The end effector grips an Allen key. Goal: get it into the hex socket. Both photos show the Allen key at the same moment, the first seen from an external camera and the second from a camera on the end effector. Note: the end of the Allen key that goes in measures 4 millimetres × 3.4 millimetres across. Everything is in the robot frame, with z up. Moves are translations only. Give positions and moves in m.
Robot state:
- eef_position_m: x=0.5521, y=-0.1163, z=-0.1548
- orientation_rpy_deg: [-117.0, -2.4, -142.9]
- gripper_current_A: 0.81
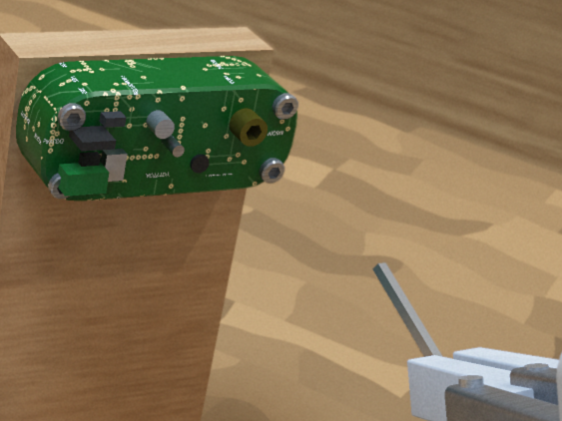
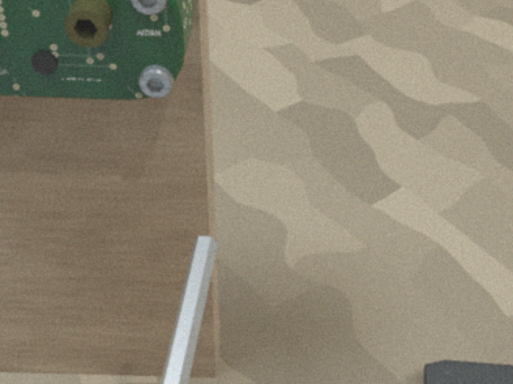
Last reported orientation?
[-117.0, -2.4, -142.9]
